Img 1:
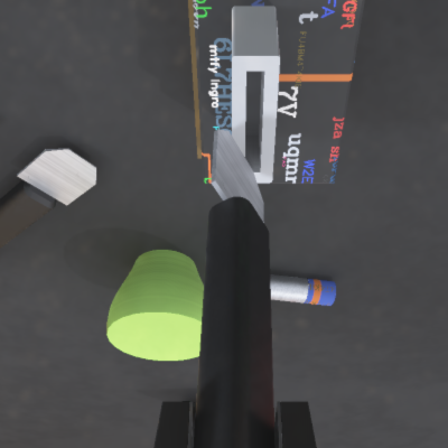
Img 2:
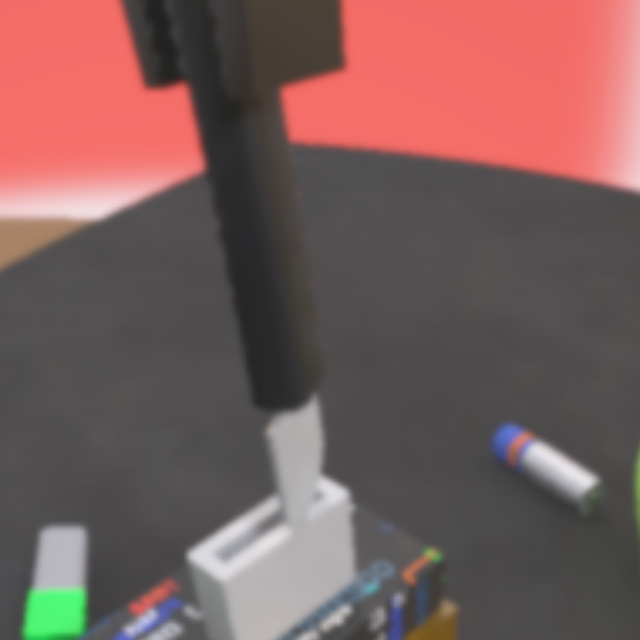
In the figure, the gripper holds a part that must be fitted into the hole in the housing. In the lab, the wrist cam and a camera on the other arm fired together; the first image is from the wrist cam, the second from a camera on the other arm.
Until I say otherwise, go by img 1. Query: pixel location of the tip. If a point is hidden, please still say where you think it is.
[240, 152]

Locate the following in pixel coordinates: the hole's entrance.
[253, 125]

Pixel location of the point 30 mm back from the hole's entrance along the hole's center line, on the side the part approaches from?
[256, 197]

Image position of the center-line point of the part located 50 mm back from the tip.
[238, 275]

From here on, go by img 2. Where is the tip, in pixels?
[308, 510]

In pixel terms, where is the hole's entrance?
[270, 523]

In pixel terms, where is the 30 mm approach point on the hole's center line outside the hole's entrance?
[250, 404]

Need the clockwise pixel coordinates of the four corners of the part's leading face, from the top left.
[315, 488], [318, 489], [300, 533], [297, 533]

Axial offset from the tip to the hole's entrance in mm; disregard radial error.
0.4 mm

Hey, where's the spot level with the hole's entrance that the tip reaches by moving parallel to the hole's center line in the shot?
[308, 512]

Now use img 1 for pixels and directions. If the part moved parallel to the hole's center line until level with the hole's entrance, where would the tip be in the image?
[240, 151]

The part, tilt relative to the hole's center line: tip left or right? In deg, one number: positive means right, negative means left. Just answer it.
1

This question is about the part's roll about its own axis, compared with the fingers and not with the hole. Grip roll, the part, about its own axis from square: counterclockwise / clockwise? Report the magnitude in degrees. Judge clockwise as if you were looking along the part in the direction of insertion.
Counterclockwise, 30°

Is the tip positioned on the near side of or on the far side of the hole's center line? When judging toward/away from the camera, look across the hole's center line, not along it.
Far side

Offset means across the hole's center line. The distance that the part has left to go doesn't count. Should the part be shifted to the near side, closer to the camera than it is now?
Yes

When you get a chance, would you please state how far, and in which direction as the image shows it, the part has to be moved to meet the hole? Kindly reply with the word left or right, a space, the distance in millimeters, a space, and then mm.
right 3.8 mm

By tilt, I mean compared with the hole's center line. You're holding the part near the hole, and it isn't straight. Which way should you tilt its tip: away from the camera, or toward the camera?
toward

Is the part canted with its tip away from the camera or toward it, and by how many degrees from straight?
Tip away from the camera, 2°

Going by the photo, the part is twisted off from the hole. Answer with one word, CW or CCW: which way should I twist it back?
CW

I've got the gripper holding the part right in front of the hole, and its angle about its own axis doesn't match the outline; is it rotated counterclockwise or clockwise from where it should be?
It's rotated 30° counterclockwise from where it should be.
